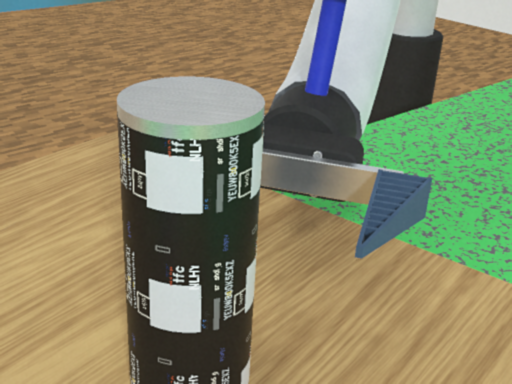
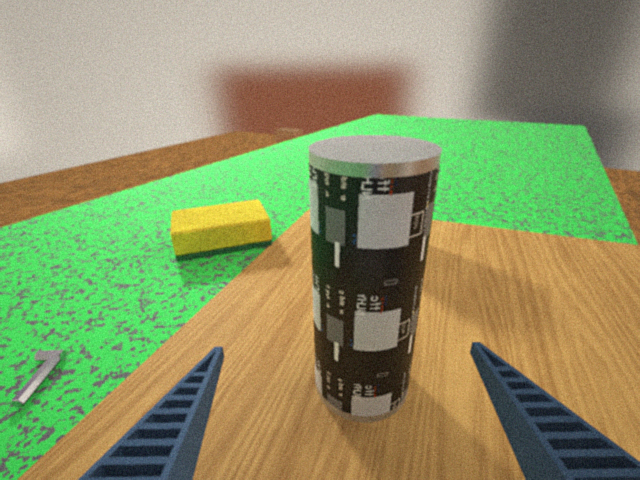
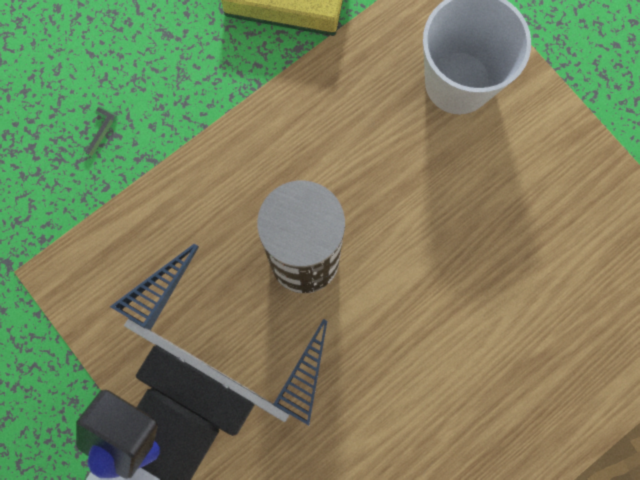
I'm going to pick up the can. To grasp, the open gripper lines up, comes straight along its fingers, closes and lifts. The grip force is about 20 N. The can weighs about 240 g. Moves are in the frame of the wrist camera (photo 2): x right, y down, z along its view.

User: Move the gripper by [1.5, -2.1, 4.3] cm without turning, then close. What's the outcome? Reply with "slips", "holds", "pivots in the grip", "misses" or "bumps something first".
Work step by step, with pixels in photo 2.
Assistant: Open fingertips: [274, 285] and [463, 282]
Their height above the table: 6.0 cm
Way in: clear.
The fingers overlap it by 3.7 cm from their tips.
Width at the pads: 5.2 cm
Once gripped, the pads press on it head-on.
Weight: about 240 g
Center of mass: [366, 284]
The pads can hold that.
Answer: holds
